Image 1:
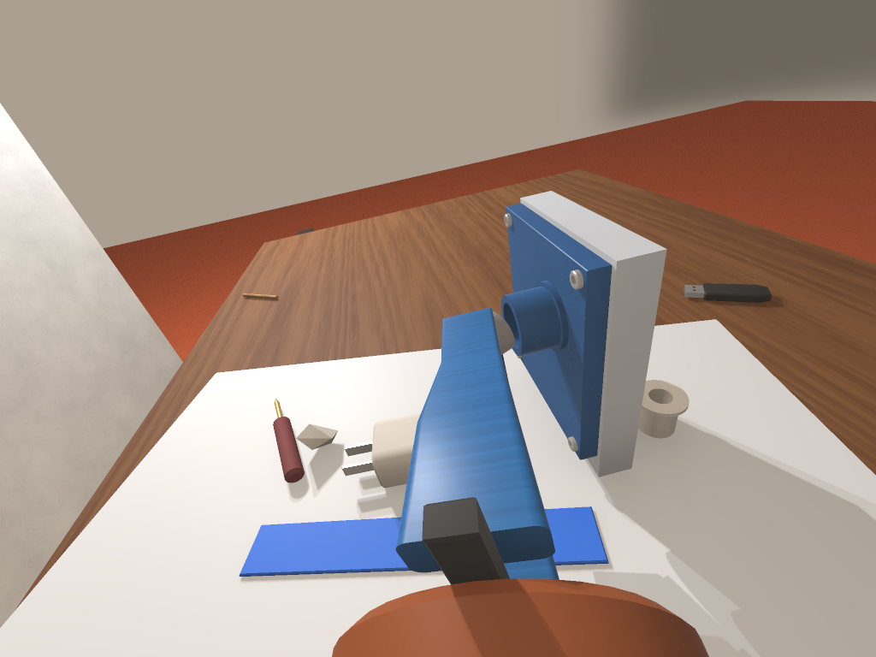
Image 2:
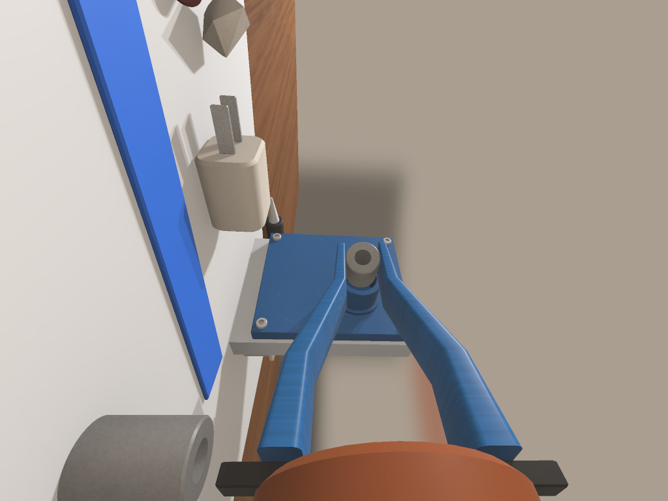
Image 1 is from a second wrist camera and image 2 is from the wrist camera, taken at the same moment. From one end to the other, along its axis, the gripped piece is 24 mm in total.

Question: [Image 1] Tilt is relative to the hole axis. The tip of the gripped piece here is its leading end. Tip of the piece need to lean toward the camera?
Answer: Yes
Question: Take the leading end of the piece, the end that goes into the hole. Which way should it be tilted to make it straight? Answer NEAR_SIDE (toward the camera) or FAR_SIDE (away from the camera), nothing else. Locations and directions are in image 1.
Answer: NEAR_SIDE
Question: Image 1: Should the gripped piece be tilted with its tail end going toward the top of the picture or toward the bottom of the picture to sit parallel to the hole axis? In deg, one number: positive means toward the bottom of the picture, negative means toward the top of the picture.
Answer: -16.6
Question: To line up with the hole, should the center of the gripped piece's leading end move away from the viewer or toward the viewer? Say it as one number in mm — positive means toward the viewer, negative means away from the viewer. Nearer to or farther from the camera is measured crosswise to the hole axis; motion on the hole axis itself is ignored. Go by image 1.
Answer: -0.2
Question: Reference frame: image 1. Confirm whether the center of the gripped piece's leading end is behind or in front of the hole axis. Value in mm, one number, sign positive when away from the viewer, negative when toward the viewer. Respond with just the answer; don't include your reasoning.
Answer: -0.2
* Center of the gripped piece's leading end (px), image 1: (501, 330)
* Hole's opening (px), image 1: (510, 325)
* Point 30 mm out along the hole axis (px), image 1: (444, 341)
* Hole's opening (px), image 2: (360, 276)
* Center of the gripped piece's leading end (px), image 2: (360, 272)
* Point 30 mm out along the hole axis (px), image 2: (367, 242)
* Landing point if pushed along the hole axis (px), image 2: (359, 277)
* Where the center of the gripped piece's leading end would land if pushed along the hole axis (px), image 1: (511, 327)
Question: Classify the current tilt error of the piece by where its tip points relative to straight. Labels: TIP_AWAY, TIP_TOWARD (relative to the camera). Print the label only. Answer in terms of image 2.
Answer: TIP_AWAY
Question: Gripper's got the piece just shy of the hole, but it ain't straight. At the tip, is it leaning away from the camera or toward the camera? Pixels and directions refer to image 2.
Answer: Away
